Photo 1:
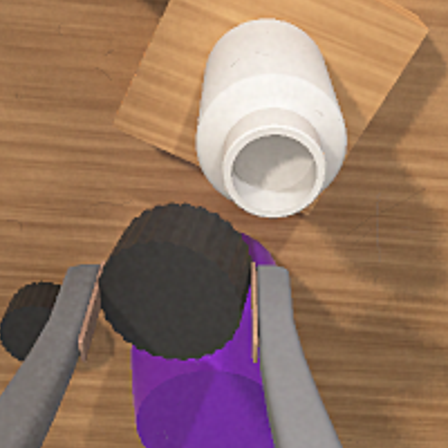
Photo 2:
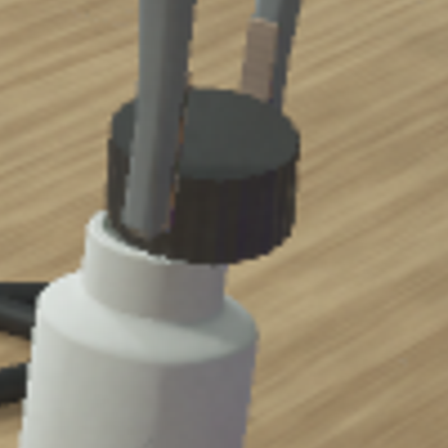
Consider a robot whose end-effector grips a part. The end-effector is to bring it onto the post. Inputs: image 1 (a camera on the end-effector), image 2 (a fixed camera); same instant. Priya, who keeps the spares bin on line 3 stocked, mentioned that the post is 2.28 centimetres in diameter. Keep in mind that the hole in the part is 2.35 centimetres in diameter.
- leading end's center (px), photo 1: (185, 262)
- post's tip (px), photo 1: (274, 174)
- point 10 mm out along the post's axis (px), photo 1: (276, 196)
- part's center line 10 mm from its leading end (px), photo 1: (174, 290)
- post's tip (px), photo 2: (159, 231)
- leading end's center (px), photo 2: (199, 215)
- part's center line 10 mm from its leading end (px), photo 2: (203, 157)
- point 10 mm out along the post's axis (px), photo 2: (167, 172)
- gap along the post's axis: 13 mm
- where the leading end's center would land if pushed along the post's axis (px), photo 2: (188, 293)
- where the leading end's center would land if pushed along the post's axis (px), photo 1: (189, 230)
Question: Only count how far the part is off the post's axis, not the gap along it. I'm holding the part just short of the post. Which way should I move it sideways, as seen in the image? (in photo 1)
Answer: Right.
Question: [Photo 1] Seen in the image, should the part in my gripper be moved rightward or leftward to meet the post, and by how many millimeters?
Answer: Rightward, 18 mm
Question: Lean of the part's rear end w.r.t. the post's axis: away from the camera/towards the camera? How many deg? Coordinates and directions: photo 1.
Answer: away, 0.4°
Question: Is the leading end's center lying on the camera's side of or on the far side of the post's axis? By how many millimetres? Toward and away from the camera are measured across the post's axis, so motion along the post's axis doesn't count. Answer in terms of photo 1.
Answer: far side, 15 mm
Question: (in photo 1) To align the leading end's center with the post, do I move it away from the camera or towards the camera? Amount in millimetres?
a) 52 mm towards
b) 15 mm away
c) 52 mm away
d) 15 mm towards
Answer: d
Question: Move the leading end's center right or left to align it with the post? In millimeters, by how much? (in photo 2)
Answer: left, 6 mm
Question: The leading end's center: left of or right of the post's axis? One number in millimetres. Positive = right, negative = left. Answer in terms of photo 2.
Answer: 6
